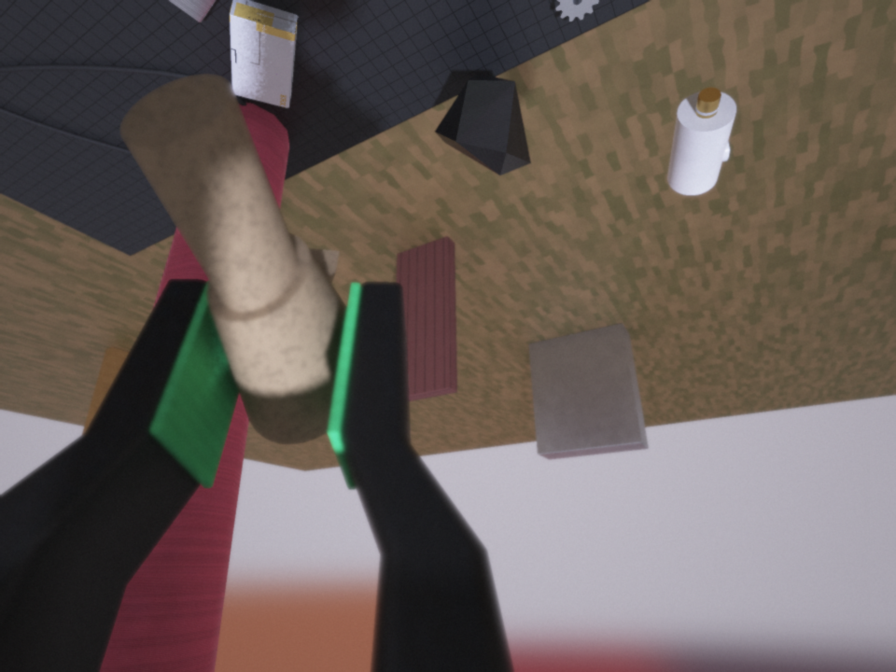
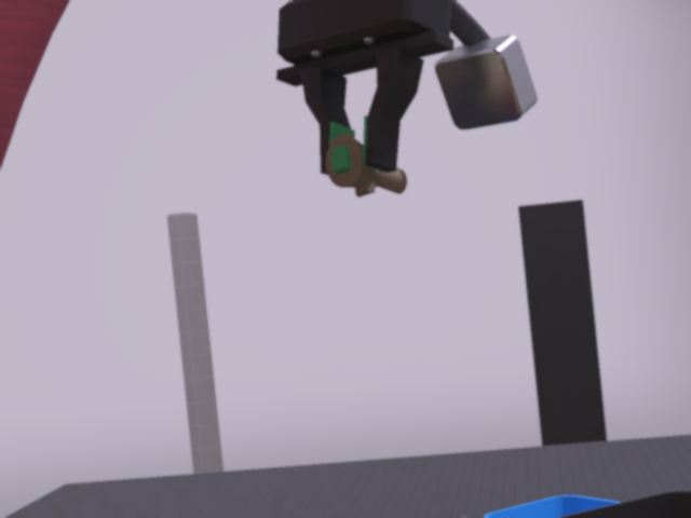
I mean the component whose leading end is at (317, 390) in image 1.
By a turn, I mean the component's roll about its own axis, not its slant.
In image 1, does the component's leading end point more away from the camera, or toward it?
Away
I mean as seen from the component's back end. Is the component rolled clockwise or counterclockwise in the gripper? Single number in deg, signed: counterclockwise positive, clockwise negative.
-10
